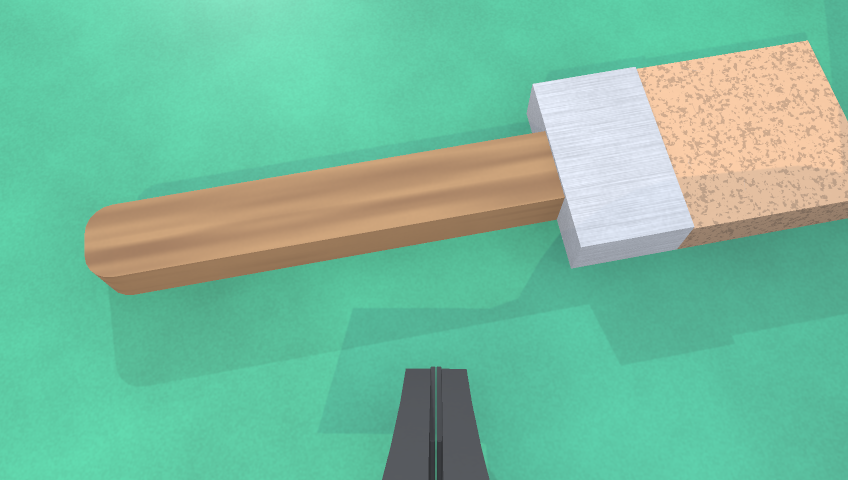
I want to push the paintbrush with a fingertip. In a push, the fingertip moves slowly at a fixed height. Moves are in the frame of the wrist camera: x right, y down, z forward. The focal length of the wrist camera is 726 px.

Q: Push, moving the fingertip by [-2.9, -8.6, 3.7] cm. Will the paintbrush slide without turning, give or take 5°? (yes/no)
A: no
